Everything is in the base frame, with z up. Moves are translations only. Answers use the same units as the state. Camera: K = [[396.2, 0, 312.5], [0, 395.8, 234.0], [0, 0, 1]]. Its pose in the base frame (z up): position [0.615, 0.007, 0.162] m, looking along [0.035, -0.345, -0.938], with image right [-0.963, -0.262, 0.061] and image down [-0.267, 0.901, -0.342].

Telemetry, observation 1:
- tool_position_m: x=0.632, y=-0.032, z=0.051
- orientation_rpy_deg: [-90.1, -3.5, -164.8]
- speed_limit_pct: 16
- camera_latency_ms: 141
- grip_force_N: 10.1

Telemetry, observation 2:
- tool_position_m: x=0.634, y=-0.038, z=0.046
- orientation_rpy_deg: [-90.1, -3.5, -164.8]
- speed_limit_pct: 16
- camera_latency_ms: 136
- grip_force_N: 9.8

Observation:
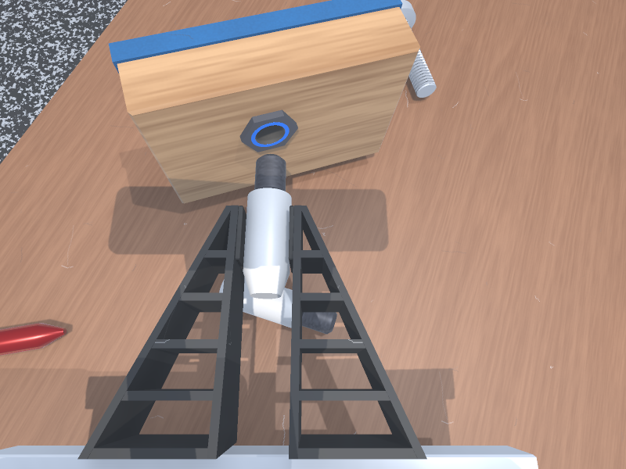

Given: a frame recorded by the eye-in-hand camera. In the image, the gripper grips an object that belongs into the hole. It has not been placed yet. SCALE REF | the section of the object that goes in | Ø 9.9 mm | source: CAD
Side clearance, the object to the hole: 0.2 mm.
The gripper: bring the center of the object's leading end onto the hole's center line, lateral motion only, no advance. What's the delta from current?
x=-0.002, y=-0.001, z=0.002
